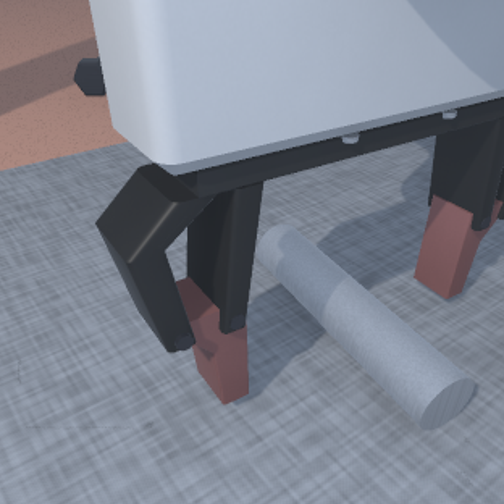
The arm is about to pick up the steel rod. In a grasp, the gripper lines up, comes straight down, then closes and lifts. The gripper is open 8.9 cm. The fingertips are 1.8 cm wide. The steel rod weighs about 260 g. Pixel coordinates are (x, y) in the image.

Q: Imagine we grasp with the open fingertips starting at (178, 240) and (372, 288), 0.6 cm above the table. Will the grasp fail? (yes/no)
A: yes
